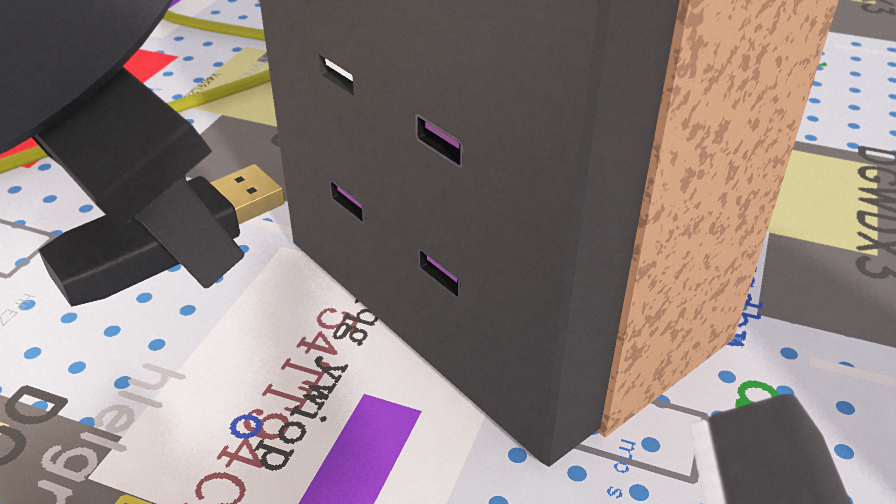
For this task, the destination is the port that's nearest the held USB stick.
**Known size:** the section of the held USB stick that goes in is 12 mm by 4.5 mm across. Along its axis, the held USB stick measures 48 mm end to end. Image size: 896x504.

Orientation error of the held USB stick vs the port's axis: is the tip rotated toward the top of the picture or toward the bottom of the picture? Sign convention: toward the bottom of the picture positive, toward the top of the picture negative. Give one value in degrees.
-1
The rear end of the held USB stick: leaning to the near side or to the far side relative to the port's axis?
Far side
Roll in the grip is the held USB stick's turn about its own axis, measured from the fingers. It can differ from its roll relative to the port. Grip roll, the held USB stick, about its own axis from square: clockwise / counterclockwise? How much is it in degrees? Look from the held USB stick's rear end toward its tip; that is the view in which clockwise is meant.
0 deg
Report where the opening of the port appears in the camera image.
[346, 201]
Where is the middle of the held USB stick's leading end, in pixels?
[270, 183]
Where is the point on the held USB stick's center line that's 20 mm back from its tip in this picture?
[186, 219]
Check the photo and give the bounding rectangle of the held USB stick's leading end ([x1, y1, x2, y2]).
[254, 163, 285, 204]
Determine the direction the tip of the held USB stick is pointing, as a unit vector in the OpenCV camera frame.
[0.78, -0.42, 0.47]
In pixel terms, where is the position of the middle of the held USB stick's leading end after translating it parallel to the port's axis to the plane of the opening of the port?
[328, 158]
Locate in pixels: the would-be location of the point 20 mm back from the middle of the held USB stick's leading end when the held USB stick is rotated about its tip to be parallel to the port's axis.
[187, 218]
